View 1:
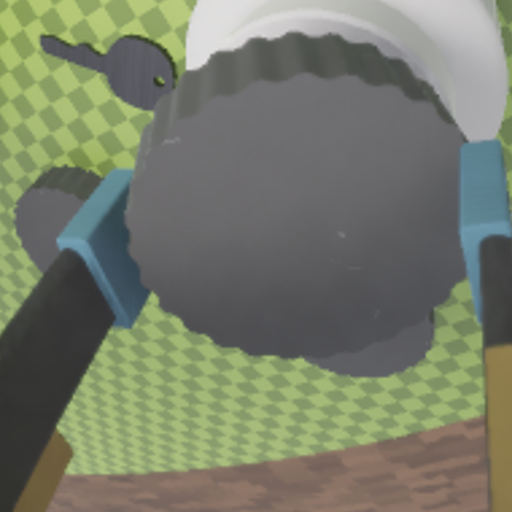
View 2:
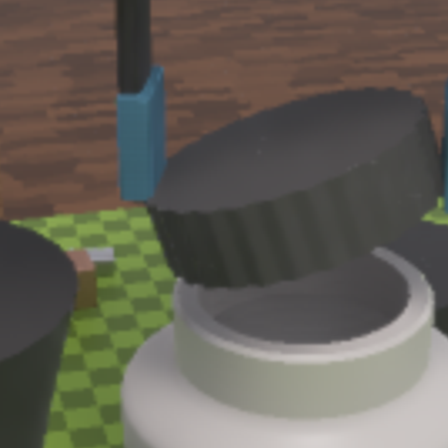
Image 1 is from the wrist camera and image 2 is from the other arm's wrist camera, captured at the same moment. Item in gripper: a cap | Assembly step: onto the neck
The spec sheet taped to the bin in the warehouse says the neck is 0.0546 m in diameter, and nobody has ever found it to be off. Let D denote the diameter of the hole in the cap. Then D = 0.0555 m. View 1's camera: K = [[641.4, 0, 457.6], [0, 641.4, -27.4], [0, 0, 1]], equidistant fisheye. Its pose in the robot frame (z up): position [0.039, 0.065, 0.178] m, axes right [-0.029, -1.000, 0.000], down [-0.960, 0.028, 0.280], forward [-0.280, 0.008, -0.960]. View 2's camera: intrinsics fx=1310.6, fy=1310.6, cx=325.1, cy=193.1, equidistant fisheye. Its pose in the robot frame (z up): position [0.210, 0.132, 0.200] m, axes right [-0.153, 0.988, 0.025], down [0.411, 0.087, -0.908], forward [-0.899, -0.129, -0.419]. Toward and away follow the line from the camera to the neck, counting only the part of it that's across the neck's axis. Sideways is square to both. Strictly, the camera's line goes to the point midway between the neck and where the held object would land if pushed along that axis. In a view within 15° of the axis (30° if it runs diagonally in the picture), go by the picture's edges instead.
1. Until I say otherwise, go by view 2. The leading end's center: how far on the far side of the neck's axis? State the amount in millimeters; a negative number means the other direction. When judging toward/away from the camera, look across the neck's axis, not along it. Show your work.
View 2: leading end at [306, 217], neck at [303, 288]
View 1: leading end at [301, 184], neck at [320, 138]
Let g be the gap along the axis, d the offset away from view 2's camera, and s the offset to the right in view 2
s ≈ 0.3 mm
In view 2 it looks 14.5 mm out along the axis: 0.87 g + 0.48 d = 14.5
In view 1 it looks -0.4 mm across the axis (right is positive): 0.55 d - 0.84 s = -0.4
Solving: g = 16.8 mm, d = -0.3 mm
Answer: -0.3
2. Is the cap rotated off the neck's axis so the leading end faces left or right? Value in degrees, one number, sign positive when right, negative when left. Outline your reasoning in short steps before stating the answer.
Leading end at [306, 217]
10 mm back along its center line: [291, 172]
If it were straight, that would be at [307, 172]
The difference has a component of 15.7 px left
At about 5.01 px/mm, that's 15.7 / 5.01 = 3.1 mm
Its tail end leans asin(3.1 / 10) = 18° that way, so its leading end points right
Answer: 18
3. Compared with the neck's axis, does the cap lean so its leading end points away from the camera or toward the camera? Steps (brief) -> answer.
If it were straight, the cap would be seen about 64° from end-on
It's seen about 69° from end-on
Its tail end leans 69 - 64 = 5° away from the camera, so its leading end points toward the camera
Answer: Toward
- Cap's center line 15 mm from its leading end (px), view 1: [312, 236]
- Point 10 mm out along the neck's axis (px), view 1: [310, 165]
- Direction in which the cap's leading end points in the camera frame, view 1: [-0.32, -0.27, 0.91]
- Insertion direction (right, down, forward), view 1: [0.00, -0.28, 0.96]
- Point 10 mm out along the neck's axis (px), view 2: [304, 246]
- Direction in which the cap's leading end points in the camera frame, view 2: [0.29, 0.90, 0.34]
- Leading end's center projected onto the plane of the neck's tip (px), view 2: [304, 289]
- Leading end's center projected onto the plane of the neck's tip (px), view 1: [318, 137]
